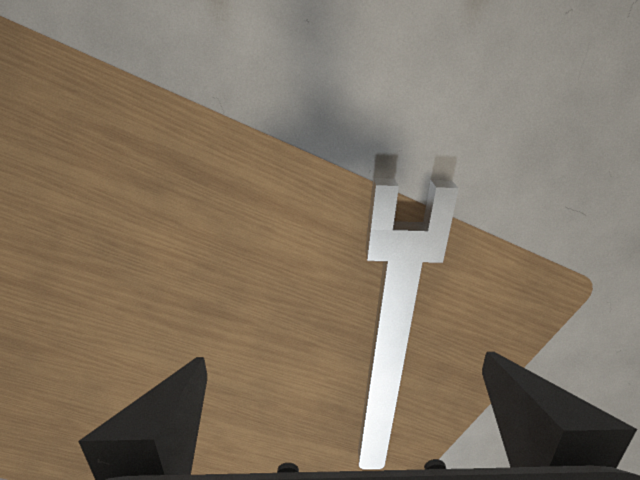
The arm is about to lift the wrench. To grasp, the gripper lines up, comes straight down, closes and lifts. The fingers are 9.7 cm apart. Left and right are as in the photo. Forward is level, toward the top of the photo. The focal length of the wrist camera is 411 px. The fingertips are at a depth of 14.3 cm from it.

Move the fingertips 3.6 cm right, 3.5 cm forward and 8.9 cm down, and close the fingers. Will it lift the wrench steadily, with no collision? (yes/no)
no
